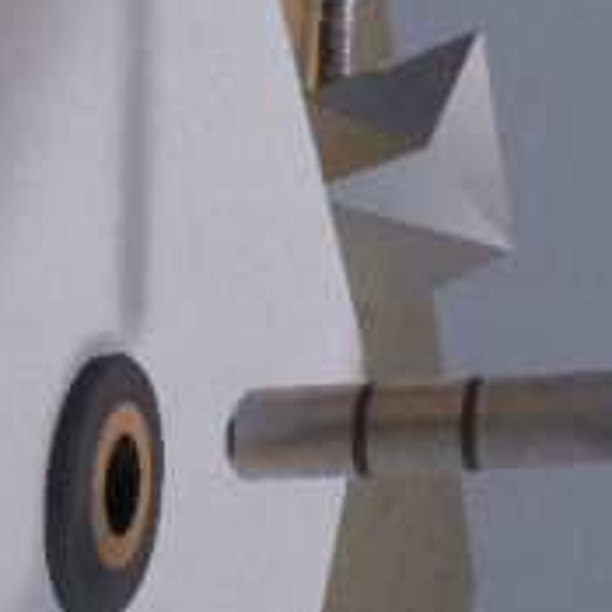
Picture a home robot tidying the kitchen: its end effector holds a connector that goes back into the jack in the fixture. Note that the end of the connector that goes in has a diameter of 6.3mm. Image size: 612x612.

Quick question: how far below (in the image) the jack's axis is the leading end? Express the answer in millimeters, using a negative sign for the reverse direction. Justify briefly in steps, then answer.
Leading end at [236, 435], jack at [122, 484]
Gap along the axis ≈ 5.8 mm
Pushed straight in, it lands at [152, 443]
Its miss has a component of 37.4 px up in the image
Scale that way ≈ 15.54 px/mm
Offset = 37.4 / 15.54 = 2.4 mm
=> -2.4
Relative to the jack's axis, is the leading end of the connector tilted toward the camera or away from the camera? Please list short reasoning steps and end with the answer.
If it were straight, the connector would be seen about 73° from end-on
It's seen about 70° from end-on
Its tail end leans 73 - 70 = 3° toward the camera, so its leading end points away from the camera
=> away
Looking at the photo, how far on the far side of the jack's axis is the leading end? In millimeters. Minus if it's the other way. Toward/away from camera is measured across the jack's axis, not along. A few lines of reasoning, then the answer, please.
Leading end at [236, 435], jack at [122, 484]
Gap along the axis ≈ 5.8 mm
Pushed straight in, it lands at [152, 443]
Its miss has a component of 28.3 px away from the camera
Scale that way ≈ 5.33 px/mm
Offset = 28.3 / 5.33 = 5.3 mm
=> +5.3
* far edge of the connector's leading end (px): [247, 434]
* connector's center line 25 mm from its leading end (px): [589, 417]
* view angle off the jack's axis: 70°
